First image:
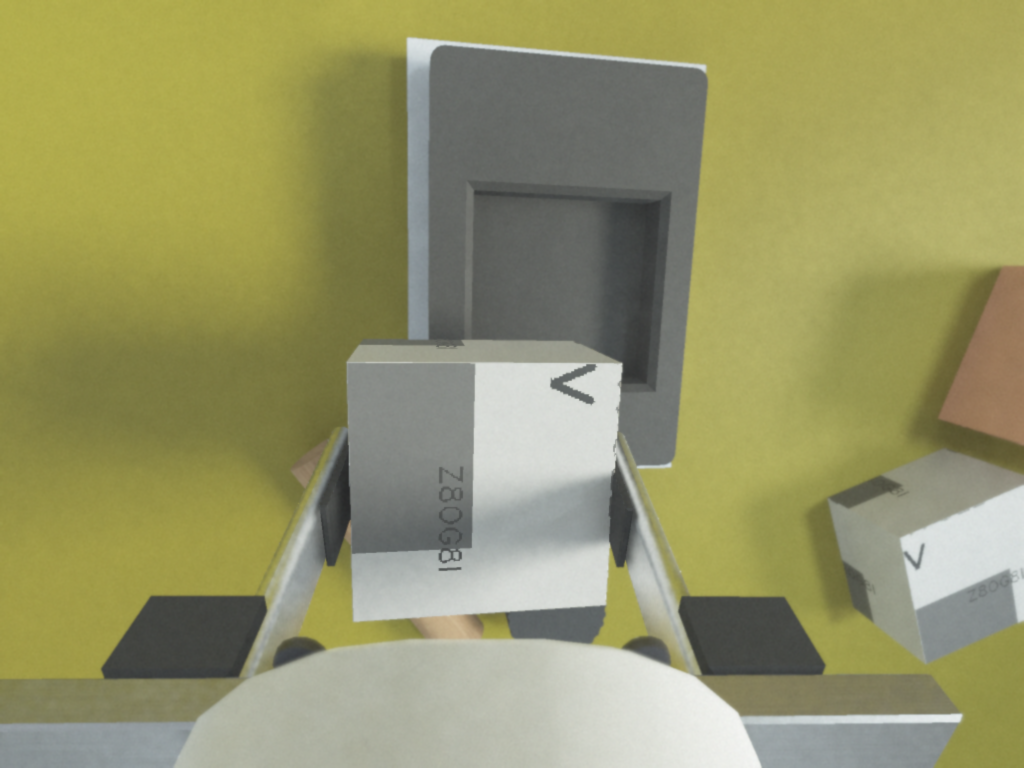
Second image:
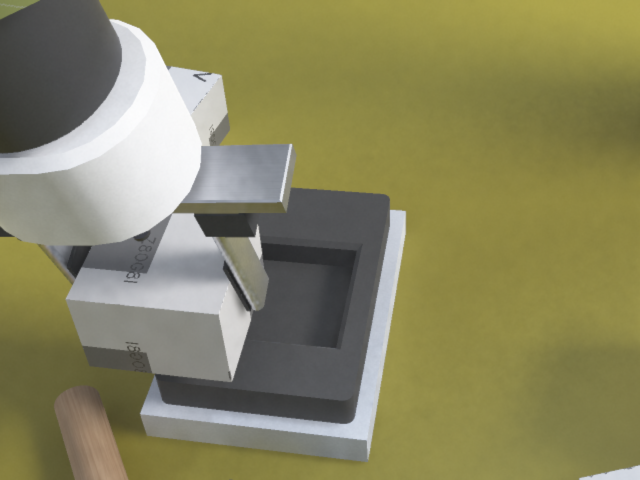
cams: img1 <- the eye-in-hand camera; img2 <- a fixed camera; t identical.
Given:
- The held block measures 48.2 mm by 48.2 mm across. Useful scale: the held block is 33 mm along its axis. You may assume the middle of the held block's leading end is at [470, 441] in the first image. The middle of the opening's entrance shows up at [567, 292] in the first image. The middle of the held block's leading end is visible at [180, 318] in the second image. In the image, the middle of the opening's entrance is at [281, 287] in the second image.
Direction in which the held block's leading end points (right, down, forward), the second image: [0.05, 0.72, 0.69]
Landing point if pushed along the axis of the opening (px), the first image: [464, 421]
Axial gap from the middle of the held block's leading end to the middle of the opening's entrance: 18.0 mm
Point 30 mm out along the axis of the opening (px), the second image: [274, 229]
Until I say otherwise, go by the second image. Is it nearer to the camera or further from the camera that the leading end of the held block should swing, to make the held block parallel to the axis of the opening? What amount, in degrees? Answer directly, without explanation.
0°
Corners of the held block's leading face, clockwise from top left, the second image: [135, 262], [264, 274], [231, 382], [89, 366]
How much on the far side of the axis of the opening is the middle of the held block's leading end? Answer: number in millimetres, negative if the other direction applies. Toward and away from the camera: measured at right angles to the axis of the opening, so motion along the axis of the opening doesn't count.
-22.4
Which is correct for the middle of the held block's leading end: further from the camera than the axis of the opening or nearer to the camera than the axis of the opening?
Nearer
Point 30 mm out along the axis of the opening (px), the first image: [601, 298]
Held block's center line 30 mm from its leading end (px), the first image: [484, 488]
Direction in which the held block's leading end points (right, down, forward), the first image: [-0.16, -0.19, 0.97]
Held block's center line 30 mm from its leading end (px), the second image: [165, 256]
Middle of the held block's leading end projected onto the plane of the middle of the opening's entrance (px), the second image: [189, 352]
